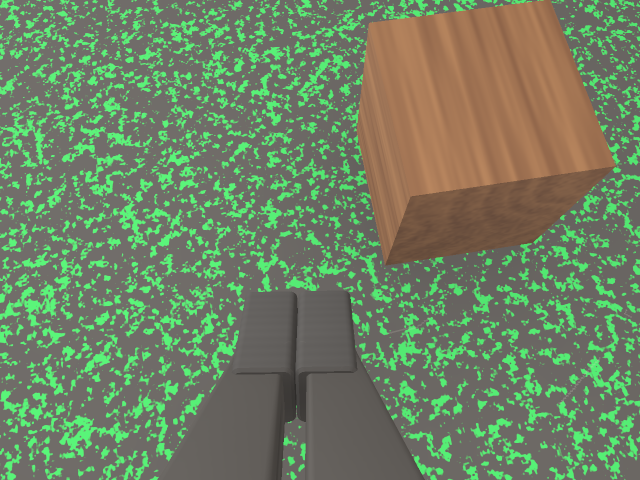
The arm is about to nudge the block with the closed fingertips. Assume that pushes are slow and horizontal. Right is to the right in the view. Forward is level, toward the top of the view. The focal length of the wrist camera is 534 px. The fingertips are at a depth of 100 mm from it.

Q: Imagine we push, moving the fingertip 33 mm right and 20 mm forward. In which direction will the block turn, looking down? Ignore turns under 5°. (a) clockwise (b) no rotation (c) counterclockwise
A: c

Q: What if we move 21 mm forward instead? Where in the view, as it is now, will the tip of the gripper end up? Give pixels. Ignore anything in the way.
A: (300, 211)

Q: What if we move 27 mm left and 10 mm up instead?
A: (137, 303)
